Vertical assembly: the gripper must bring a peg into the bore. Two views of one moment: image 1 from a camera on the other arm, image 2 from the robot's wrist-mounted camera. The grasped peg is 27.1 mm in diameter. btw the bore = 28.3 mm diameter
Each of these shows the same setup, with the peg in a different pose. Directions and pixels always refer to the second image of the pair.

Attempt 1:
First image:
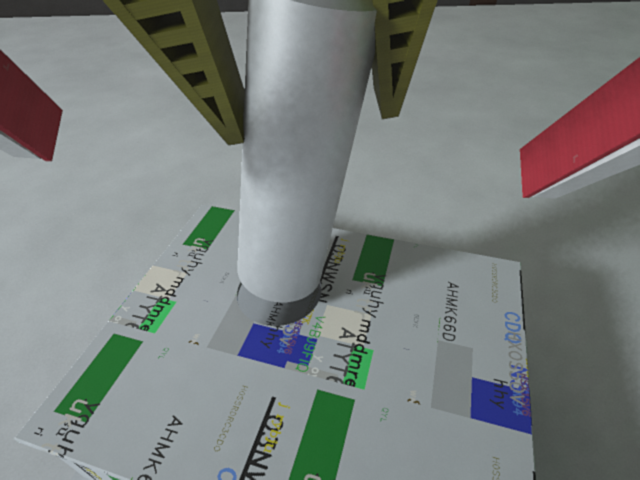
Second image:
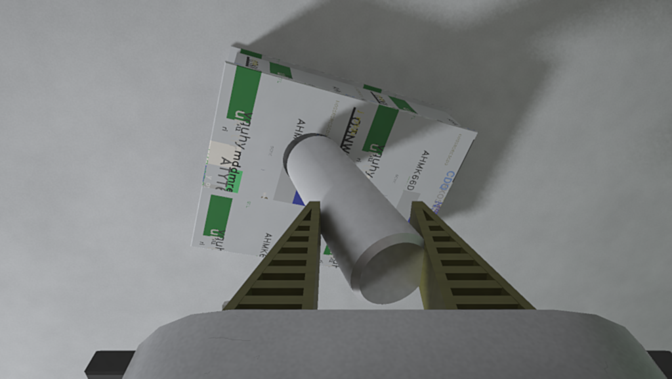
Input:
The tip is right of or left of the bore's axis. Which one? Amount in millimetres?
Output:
right, 0.8 mm

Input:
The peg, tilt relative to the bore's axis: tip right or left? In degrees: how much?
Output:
left, 11°

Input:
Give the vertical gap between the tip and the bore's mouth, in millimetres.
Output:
6.1 mm

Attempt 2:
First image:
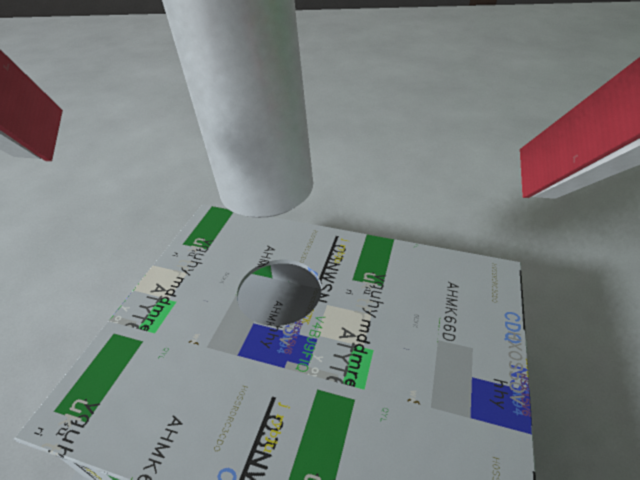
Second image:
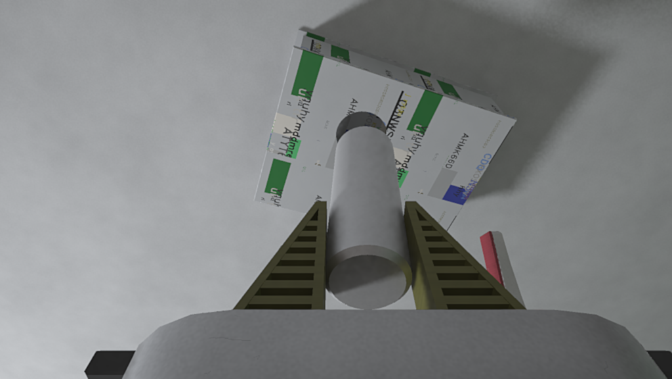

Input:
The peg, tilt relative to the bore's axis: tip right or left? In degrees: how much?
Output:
right, 3°

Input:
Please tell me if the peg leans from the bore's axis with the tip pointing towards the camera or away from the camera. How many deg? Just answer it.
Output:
away, 2°

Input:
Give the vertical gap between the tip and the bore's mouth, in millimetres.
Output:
33.9 mm

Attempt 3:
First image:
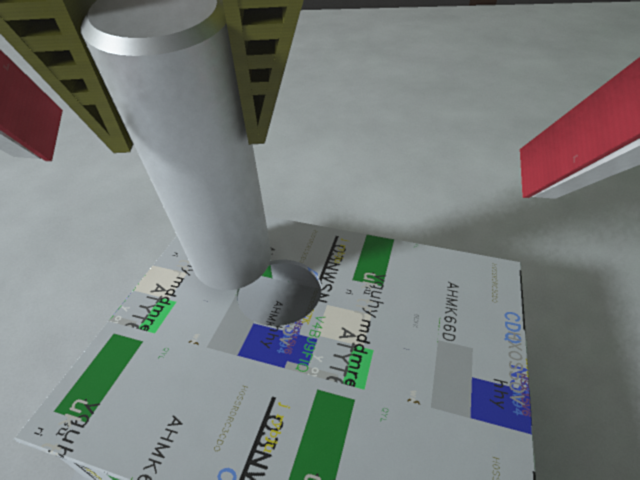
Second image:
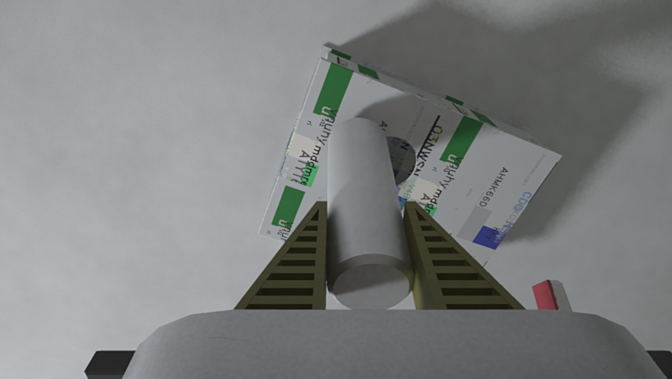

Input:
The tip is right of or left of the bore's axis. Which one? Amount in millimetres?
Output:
left, 12.4 mm

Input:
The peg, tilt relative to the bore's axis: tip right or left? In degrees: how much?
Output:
right, 2°

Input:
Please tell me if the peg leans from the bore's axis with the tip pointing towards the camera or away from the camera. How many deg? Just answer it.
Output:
towards, 10°

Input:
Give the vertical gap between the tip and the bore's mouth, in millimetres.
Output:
3.5 mm

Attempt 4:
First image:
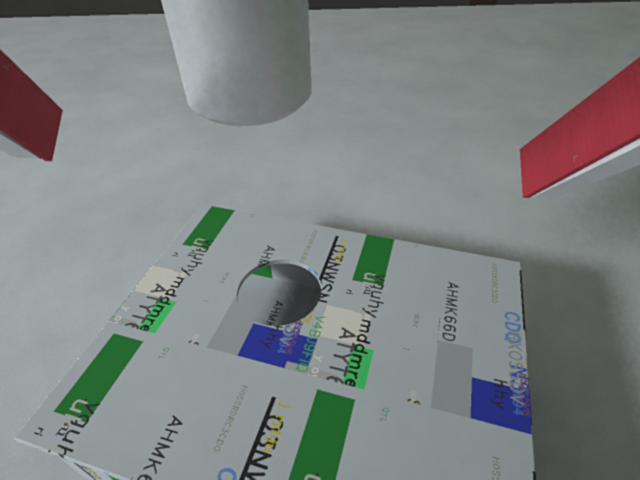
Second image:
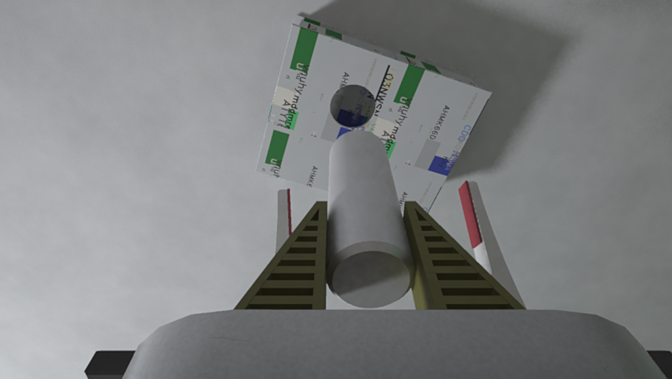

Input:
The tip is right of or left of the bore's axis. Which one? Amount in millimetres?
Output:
0.0 mm

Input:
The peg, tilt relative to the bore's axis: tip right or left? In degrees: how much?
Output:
0°

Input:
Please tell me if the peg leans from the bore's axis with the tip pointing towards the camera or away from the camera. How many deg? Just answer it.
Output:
0°

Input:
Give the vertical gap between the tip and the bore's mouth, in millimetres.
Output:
66.4 mm

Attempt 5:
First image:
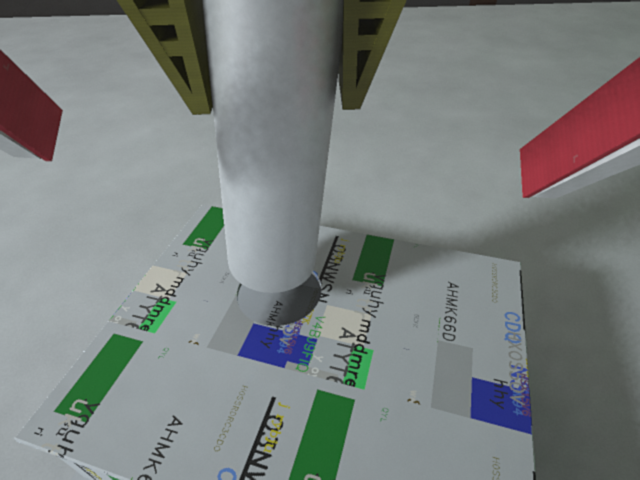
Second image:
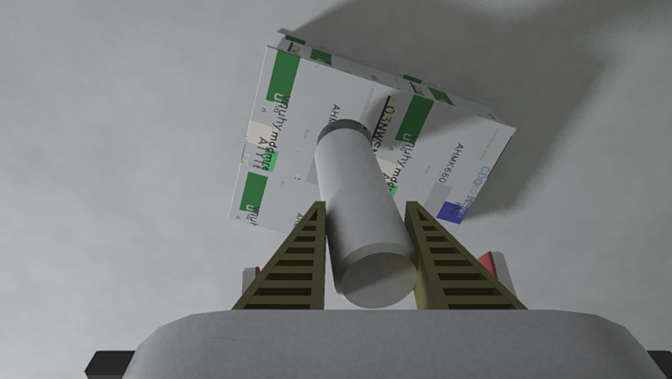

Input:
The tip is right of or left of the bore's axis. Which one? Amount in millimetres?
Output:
left, 1.1 mm

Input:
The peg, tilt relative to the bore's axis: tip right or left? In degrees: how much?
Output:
left, 7°

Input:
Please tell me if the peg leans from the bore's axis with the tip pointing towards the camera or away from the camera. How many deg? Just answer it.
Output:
towards, 1°

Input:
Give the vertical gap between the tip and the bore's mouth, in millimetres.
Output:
12.0 mm

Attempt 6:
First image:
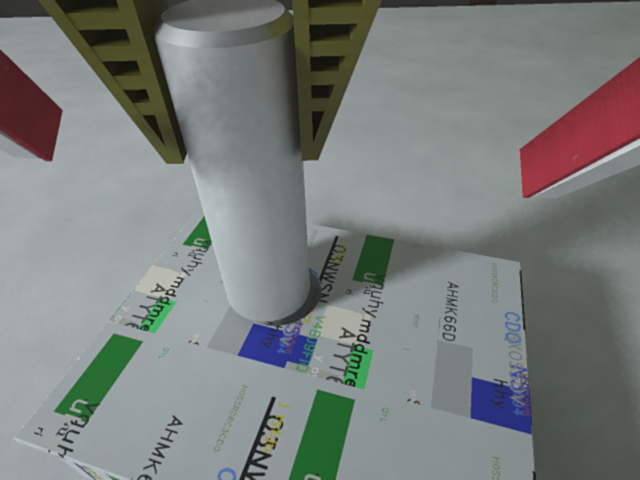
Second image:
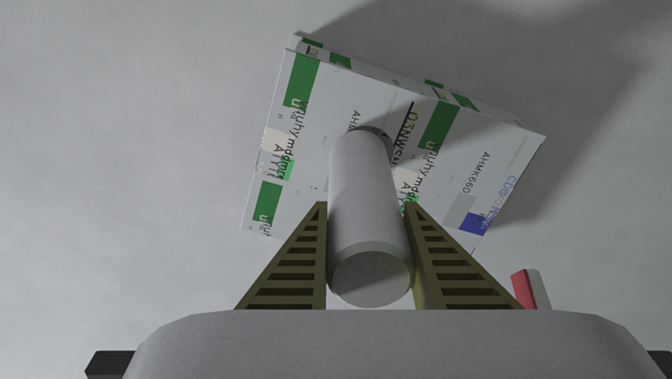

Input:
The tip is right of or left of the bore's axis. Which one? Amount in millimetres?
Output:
left, 3.3 mm

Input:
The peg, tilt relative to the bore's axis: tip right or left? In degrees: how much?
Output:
0°

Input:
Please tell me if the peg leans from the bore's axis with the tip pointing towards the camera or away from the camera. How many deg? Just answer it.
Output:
towards, 1°

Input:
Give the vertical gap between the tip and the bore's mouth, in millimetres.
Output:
0.6 mm
